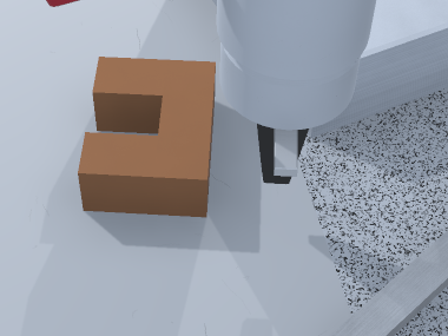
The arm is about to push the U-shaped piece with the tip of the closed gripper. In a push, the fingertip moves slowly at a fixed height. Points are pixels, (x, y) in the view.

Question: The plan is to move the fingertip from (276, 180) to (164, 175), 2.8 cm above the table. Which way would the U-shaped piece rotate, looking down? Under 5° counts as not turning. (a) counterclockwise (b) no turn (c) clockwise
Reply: c
